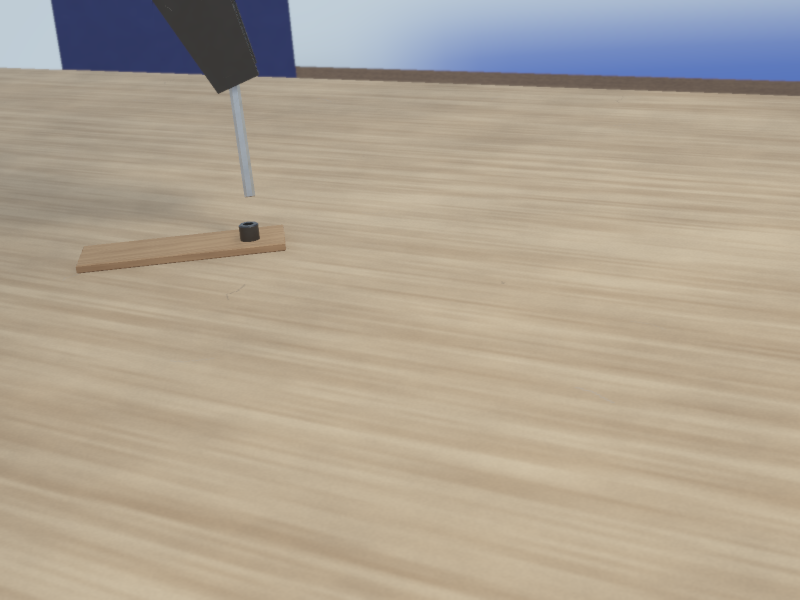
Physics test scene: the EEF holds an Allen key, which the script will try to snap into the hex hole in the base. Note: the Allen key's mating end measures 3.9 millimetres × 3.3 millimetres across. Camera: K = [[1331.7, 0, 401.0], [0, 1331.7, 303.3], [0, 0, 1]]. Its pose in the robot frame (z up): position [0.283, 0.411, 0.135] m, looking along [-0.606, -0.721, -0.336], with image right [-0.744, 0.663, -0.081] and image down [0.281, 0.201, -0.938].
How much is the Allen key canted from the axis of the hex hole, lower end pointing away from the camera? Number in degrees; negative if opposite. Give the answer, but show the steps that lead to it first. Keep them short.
If it were straight, the Allen key would be seen about 76° from end-on
It's seen about 91° from end-on
Its back end leans 91 - 76 = 15° away from the camera, so its lower end points towards the camera
So: -15
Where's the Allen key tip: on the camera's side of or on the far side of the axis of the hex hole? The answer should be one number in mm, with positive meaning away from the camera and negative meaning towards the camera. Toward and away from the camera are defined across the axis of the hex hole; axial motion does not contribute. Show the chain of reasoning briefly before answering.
Lower end at (250, 196), hex hole at (248, 223)
Gap along the axis ≈ 7.8 mm
Pushed straight in, it lands at (252, 218)
Its miss has a component of 5.2 px away from the camera
Scale that way ≈ 0.76 px/mm
Offset = 5.2 / 0.76 = 6.8 mm
So: 6.8
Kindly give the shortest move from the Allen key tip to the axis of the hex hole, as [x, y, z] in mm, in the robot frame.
[5.3, 4.7, 0.0]
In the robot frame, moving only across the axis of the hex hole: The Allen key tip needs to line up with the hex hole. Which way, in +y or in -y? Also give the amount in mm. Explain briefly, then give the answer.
Move right ≈ -1.8 mm, along [-0.83, 0.55, 0.00]
Move away from the camera ≈ -6.8 mm, along [-0.55, -0.83, 0.00]
y: -1.8 × 0.55 + -6.8 × -0.83 = 4.7 mm
So: 4.7 mm +y
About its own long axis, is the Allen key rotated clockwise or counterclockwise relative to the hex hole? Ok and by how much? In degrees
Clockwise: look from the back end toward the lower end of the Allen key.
Hard to tell from this view: probably between 26 degrees clockwise and 17 degrees counterclockwise. A closer look or another angle would help.
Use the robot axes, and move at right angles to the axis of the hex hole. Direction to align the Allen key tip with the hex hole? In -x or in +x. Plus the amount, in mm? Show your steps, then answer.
Move right ≈ -1.8 mm, along [-0.83, 0.55, 0.00]
Move away from the camera ≈ -6.8 mm, along [-0.55, -0.83, 0.00]
x: -1.8 × -0.83 + -6.8 × -0.55 = 5.2 mm
So: 5.2 mm +x
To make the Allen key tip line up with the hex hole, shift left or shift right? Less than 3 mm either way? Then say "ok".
ok
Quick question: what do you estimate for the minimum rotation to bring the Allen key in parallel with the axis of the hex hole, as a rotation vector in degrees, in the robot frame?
[-13, 7, 0]
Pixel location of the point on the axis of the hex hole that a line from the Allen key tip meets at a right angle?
(245, 202)
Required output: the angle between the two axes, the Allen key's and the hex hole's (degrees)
15
